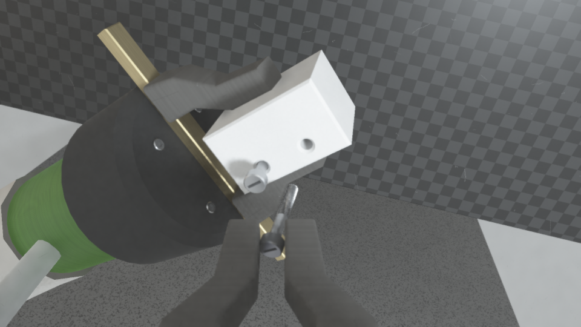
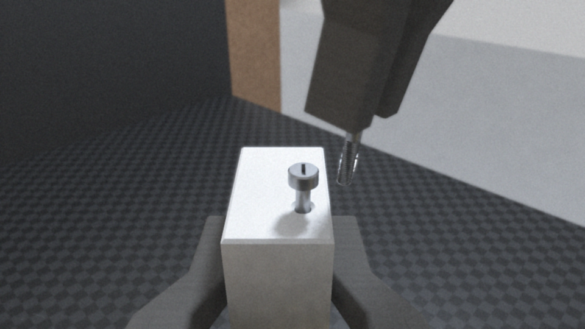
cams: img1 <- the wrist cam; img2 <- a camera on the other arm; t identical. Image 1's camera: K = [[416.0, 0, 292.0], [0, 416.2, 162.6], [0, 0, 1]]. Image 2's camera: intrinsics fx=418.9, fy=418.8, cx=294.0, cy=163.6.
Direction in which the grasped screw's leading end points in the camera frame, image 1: [0.25, -0.62, 0.74]
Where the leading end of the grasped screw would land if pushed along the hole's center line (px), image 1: [294, 183]
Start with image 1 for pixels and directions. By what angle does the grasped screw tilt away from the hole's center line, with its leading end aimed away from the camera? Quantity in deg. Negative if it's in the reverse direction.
-9.8
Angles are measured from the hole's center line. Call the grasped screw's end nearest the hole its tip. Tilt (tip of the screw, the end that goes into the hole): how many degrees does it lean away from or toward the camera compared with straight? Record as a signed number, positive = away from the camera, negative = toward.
-9.8°
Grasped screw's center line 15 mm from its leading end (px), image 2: [353, 135]
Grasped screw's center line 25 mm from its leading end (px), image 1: [272, 242]
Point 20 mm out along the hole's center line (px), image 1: [296, 177]
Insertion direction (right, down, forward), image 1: [0.17, -0.50, 0.85]
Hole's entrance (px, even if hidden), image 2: [301, 167]
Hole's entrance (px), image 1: [306, 145]
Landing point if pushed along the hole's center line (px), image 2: [343, 191]
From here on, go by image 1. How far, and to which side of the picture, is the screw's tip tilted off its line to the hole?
2.7° to the right
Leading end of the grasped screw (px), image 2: [343, 181]
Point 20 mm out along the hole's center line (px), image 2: [302, 104]
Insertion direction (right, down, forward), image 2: [0.00, 0.86, 0.52]
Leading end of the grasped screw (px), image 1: [292, 188]
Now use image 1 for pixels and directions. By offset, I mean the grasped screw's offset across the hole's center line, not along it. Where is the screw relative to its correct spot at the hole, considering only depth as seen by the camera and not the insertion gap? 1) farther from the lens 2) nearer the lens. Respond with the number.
1
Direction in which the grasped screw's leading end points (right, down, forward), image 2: [-0.08, 0.76, 0.64]
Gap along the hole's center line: 0.0031 m
